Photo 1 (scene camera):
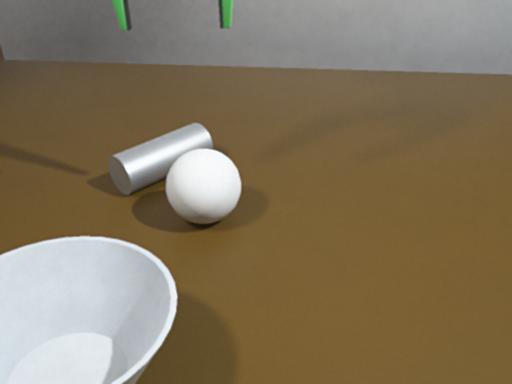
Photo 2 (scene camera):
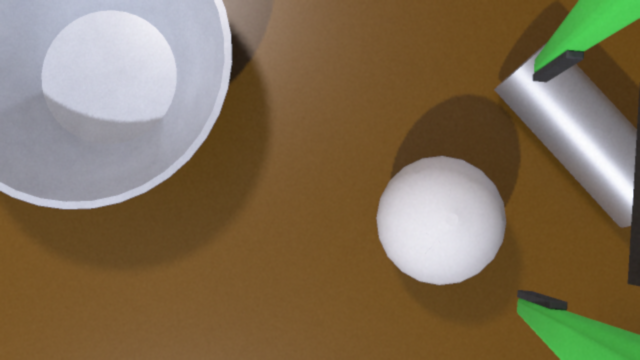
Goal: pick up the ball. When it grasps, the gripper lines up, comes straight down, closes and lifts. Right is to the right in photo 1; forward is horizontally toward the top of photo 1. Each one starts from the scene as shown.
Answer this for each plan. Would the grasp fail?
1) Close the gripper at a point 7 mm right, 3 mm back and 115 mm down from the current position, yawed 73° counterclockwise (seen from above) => Yes
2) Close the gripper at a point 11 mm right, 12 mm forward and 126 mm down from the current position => Yes
